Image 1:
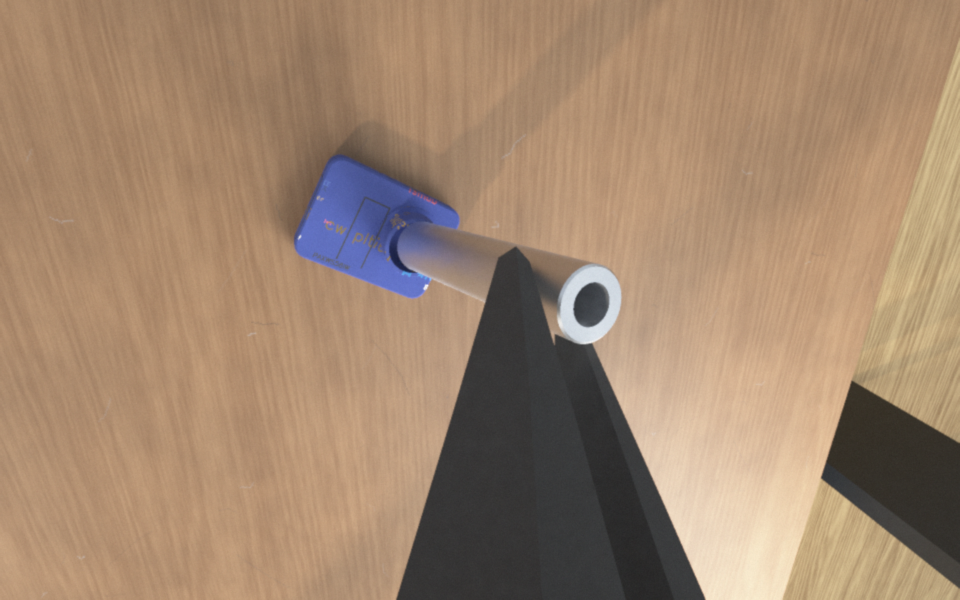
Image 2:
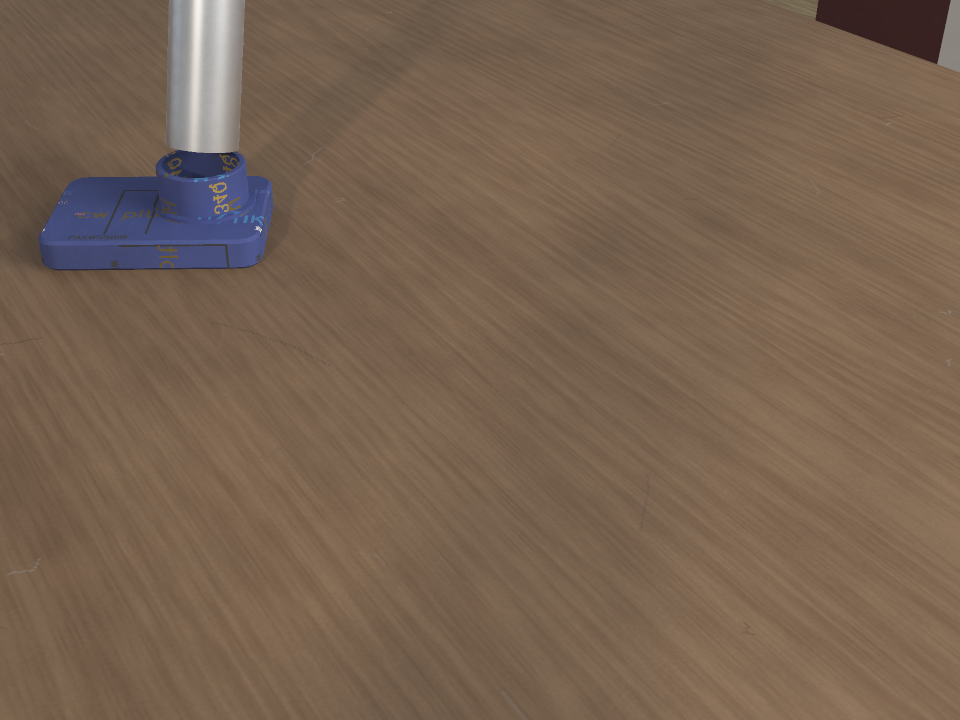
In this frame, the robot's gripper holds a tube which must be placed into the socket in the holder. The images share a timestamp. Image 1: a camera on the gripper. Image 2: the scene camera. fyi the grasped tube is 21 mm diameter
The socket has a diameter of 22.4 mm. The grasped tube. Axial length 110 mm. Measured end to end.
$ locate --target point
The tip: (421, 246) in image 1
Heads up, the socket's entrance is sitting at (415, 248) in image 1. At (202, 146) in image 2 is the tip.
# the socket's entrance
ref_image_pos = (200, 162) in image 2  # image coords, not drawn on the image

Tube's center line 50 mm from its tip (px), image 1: (478, 266)
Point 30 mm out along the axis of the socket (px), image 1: (431, 272)
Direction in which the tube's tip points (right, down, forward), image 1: [-0.48, -0.22, 0.85]
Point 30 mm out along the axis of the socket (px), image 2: (189, 62)
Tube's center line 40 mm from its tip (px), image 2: (207, 5)
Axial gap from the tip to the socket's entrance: 4.1 mm
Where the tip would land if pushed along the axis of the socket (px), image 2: (203, 159)
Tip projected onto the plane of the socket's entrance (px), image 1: (418, 243)
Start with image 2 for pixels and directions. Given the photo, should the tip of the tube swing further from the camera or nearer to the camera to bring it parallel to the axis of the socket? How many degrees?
Further, 12 degrees
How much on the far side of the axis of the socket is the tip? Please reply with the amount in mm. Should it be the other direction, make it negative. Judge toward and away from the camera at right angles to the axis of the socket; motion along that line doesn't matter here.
2.5
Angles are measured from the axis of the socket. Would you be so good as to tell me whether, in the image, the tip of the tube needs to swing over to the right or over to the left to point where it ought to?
It needs to swing 8° over to the right.
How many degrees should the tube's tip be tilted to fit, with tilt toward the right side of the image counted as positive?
8°
